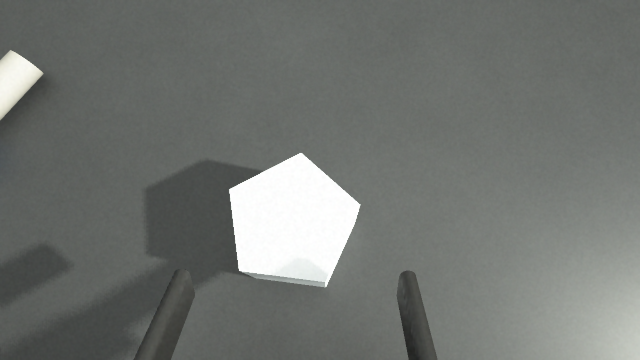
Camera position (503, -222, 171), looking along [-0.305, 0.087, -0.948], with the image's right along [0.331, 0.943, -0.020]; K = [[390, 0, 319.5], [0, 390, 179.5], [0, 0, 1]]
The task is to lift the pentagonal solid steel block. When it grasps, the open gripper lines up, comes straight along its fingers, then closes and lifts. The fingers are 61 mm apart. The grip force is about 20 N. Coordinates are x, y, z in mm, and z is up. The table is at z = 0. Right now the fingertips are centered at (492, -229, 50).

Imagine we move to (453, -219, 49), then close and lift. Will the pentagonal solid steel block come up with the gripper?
No
